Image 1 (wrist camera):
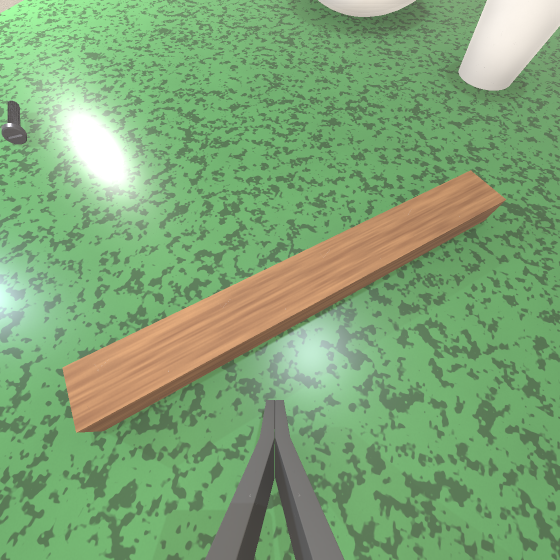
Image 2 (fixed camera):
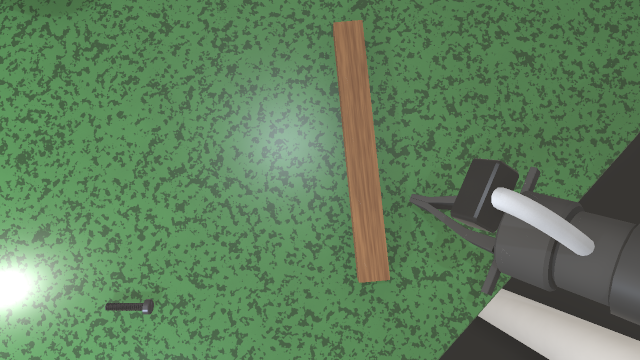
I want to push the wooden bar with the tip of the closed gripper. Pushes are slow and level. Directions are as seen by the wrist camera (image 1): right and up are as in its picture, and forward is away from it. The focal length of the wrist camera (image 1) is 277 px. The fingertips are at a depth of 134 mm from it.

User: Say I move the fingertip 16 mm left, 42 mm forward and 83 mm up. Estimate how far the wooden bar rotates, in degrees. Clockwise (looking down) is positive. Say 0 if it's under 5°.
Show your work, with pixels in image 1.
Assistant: The push goes from (274, 418) to (250, 255).
In image 1, it goes mostly up.
The center of mass is at (318, 278).
The push's line passes left of the center of mass.
Pushing up, left of the center of mass, turns it clockwise.
Answer: 24
